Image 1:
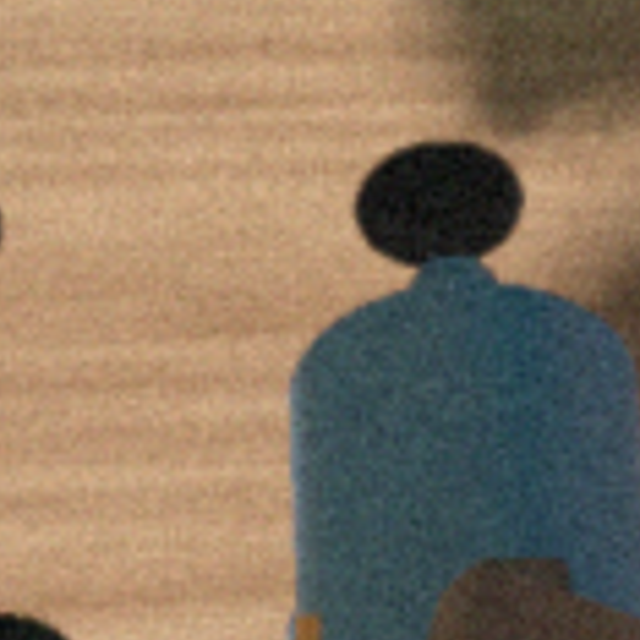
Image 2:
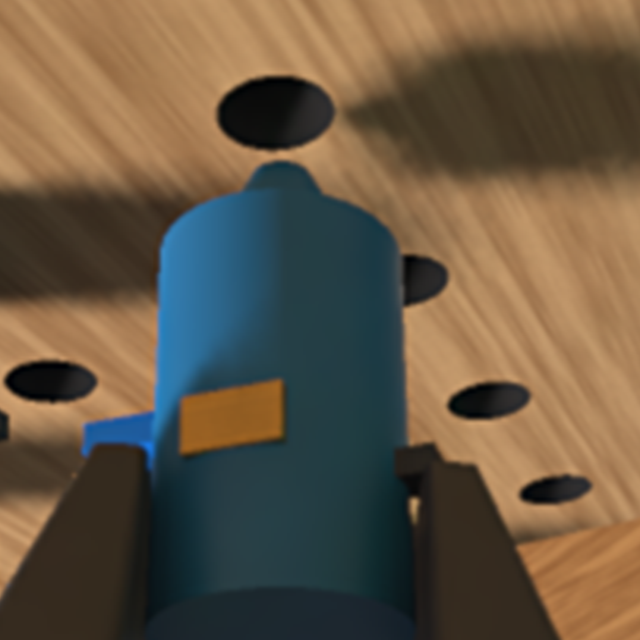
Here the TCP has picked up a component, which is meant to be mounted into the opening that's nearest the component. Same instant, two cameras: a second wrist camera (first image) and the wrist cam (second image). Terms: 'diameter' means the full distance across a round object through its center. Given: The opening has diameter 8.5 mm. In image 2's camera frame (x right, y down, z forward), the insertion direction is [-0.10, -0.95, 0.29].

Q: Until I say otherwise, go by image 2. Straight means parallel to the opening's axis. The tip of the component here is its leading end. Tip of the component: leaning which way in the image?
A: Right
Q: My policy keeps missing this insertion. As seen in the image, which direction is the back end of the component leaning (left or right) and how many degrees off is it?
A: Left, 4 degrees
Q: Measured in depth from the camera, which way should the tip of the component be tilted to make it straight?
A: Toward the camera
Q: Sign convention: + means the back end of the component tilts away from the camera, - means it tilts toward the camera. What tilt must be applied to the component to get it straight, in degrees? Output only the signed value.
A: +2
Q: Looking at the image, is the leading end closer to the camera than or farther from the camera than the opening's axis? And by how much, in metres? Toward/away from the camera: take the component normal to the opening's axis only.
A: 0.0000 m
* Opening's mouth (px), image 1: (439,206)
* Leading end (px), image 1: (453,286)
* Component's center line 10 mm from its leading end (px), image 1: (469,454)
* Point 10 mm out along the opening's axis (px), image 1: (465,359)
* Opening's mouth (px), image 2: (275,114)
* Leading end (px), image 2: (282,179)
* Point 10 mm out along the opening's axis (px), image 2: (286,235)
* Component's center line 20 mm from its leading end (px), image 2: (281,432)
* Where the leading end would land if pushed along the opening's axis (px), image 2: (276,114)
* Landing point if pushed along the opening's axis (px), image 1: (439,205)
